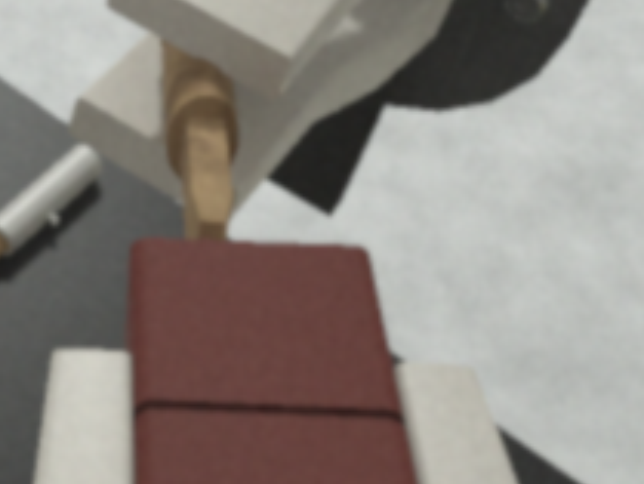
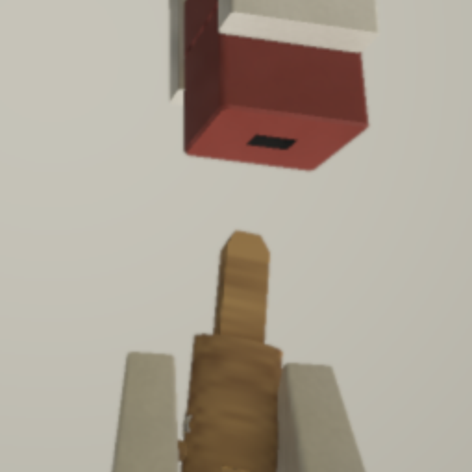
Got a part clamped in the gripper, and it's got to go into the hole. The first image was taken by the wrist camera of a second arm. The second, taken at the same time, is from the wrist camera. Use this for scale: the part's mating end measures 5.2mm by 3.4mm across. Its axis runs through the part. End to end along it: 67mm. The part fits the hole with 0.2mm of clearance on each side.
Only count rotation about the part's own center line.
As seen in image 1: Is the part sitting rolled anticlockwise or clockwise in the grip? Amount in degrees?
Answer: Anticlockwise, 8.6°
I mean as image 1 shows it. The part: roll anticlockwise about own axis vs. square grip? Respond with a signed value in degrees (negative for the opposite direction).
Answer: 8.6
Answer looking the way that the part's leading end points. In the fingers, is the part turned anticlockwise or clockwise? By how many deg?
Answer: Clockwise, 8.6°
